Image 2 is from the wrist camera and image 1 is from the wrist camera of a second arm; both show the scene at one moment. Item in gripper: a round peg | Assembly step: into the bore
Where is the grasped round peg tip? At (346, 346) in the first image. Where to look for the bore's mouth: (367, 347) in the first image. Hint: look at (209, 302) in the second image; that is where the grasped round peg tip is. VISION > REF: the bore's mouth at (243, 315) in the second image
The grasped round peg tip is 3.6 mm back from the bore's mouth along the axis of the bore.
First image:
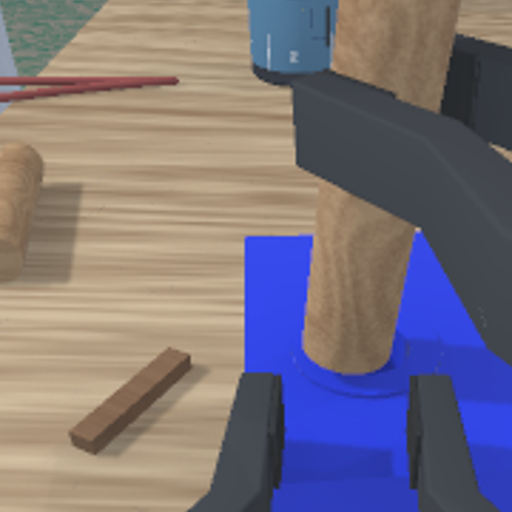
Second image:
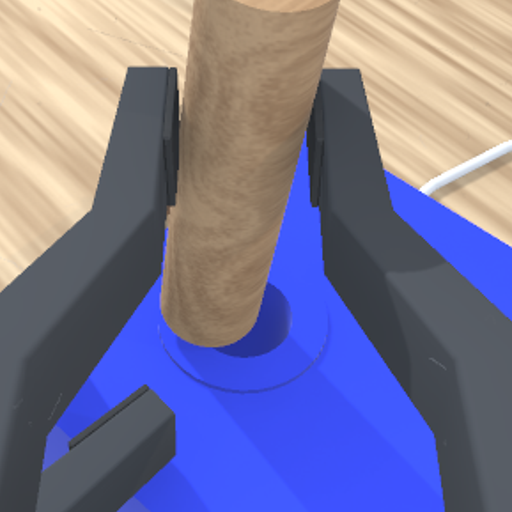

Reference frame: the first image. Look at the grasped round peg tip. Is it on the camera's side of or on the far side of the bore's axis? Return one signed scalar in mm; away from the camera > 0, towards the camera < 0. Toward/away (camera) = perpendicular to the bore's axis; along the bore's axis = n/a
-4.9

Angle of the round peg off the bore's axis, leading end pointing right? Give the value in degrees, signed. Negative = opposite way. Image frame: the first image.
-6

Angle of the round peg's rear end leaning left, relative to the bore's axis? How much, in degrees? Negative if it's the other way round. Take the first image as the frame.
-6

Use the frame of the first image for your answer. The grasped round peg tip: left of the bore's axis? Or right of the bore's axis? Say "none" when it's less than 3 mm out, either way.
Left
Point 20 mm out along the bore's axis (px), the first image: (370, 268)
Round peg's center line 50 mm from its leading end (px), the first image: (382, 113)
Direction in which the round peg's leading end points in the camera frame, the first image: [-0.14, 0.73, 0.66]
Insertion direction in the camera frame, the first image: [-0.03, 0.74, 0.67]
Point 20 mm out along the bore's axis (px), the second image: (249, 249)
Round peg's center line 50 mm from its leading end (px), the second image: (242, 129)
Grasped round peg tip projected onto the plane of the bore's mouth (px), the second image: (209, 313)
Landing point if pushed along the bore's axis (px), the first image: (346, 359)

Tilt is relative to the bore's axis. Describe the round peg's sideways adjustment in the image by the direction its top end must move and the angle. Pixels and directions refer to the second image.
Left, 4°

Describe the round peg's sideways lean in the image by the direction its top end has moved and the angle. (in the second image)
Right, 4°

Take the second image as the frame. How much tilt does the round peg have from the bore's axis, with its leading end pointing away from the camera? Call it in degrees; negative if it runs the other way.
4
